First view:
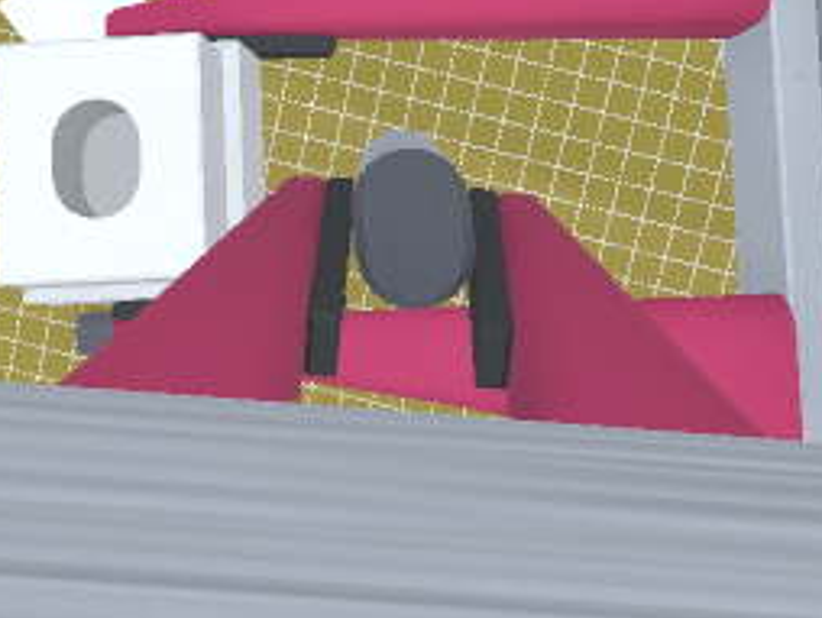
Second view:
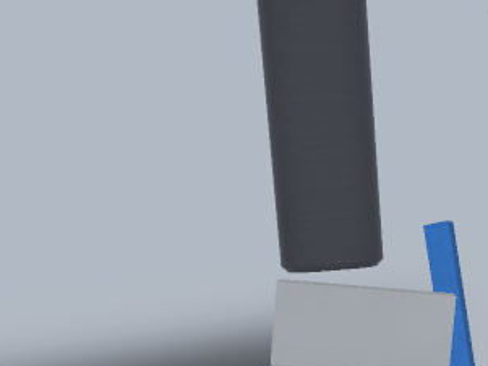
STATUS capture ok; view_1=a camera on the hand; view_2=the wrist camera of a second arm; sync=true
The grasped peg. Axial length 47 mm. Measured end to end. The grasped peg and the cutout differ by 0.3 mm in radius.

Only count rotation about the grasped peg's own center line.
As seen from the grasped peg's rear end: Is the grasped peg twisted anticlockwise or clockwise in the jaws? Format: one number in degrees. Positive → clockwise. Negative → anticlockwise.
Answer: -11
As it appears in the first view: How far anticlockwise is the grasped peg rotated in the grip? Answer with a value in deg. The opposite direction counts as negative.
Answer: 11
